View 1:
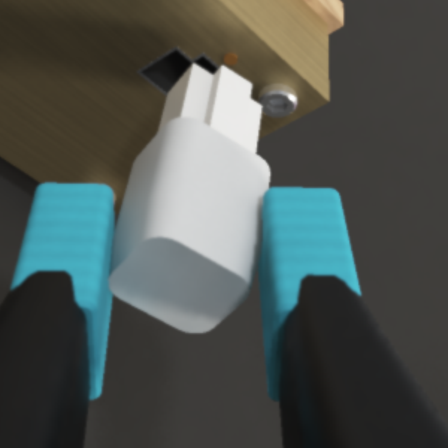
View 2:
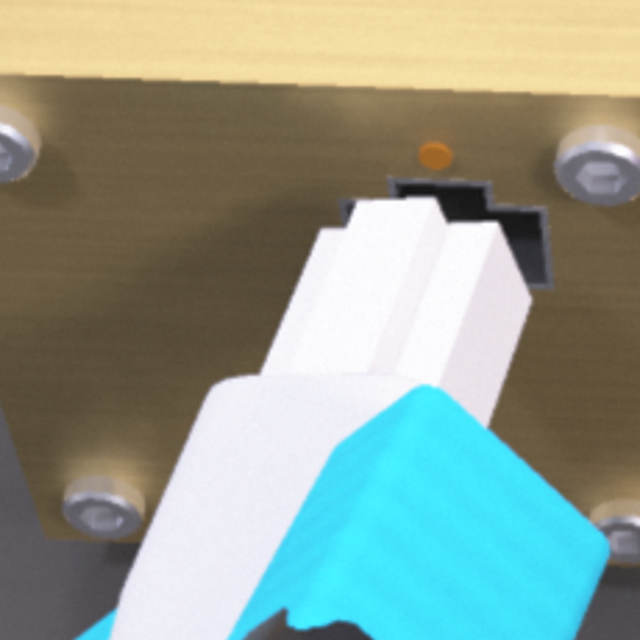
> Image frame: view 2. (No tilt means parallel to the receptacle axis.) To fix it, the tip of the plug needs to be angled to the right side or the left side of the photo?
It needs to be angled to the left side.
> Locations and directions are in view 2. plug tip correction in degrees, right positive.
-9.0
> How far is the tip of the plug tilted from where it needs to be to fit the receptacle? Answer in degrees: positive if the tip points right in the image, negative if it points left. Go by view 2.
+9.0°
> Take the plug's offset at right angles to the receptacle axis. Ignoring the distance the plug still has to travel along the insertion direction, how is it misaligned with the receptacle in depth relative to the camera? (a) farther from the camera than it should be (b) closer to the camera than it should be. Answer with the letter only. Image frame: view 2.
b
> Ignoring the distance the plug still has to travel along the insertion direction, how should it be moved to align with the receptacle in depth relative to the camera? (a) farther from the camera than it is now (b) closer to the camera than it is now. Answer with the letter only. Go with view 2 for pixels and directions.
a
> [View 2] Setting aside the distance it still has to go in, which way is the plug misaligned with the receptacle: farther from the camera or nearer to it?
Nearer
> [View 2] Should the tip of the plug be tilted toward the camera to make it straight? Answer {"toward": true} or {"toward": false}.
{"toward": true}
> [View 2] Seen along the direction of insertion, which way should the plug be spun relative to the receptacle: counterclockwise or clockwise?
It should be spun clockwise.
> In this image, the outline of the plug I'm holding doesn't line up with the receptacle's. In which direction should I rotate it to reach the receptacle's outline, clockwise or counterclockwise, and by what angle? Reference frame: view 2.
Clockwise, 15.1°.
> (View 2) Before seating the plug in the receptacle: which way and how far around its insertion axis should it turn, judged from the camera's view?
clockwise 15.1°
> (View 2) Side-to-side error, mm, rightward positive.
-1.1 mm
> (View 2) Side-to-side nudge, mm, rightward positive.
1.1 mm
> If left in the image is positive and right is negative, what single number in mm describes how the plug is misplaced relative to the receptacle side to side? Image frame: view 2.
+1.1 mm
